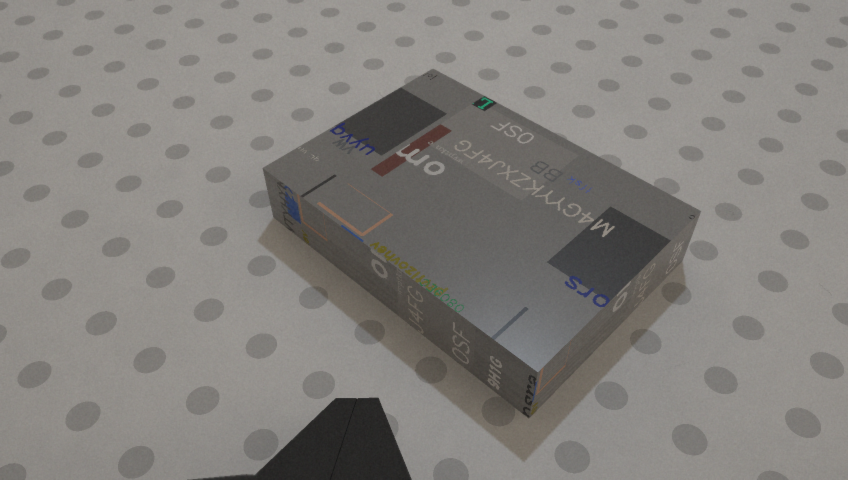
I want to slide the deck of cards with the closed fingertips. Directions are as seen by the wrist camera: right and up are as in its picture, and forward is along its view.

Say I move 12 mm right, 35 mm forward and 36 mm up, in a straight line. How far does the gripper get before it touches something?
About 32 mm

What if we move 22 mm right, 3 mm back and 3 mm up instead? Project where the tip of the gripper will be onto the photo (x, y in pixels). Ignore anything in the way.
(456, 408)

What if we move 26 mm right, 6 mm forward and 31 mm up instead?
(471, 277)
